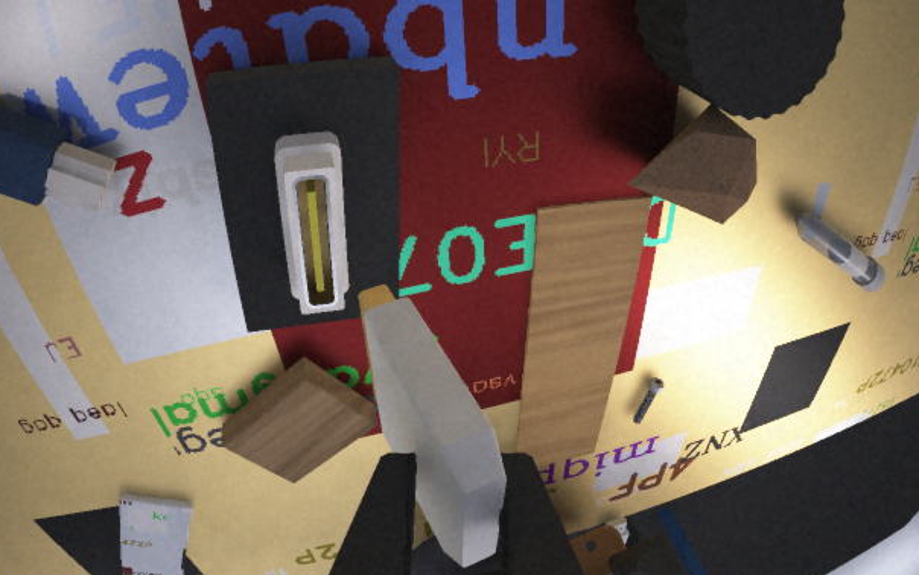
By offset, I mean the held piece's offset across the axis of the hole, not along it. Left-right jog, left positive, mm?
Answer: 9 mm
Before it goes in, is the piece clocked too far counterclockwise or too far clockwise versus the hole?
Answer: counterclockwise
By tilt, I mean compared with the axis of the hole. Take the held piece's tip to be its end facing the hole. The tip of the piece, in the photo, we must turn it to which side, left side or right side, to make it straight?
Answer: right
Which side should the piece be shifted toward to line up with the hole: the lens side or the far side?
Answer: the lens side
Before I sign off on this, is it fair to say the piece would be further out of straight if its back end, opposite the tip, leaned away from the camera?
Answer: Yes
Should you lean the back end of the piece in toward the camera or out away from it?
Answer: toward
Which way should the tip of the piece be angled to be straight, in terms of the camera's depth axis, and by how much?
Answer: Away from the camera, 5°
